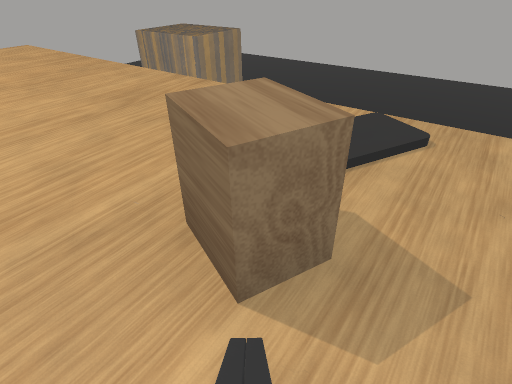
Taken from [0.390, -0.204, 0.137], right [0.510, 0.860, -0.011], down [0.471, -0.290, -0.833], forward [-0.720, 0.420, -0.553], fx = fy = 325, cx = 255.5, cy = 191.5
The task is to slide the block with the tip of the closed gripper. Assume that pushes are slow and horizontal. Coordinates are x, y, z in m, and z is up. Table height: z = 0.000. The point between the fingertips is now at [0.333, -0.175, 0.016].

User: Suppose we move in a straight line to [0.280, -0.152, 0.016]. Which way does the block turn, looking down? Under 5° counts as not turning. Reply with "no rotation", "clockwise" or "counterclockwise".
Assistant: clockwise
